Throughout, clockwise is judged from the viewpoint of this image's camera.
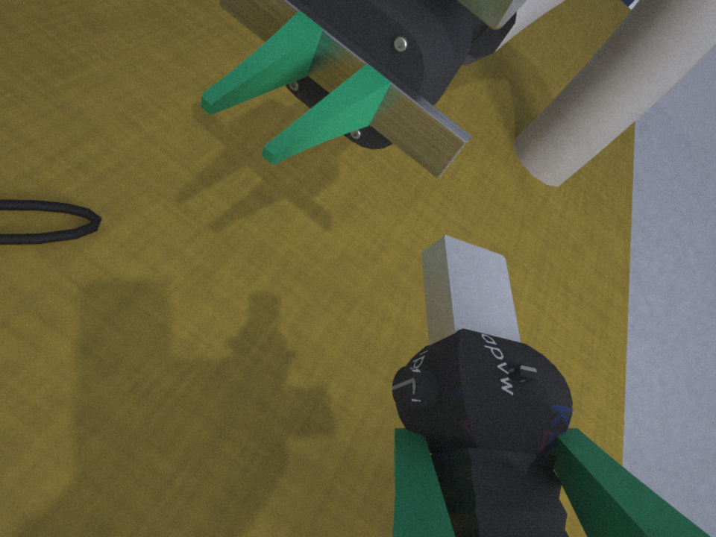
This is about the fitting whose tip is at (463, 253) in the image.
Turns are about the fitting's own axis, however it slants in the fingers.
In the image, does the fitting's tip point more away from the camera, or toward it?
away

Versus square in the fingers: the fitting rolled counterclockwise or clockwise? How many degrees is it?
clockwise, 31°

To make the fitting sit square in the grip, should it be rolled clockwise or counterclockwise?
counterclockwise
